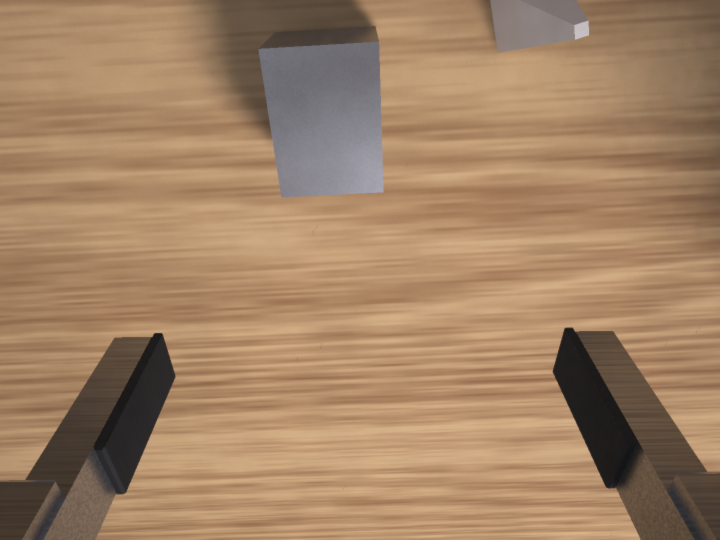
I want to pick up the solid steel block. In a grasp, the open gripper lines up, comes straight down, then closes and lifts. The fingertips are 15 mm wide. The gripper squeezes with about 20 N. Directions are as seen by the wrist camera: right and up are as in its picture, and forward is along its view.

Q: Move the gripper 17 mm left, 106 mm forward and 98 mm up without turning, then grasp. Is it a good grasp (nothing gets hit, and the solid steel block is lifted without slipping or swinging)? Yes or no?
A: Yes
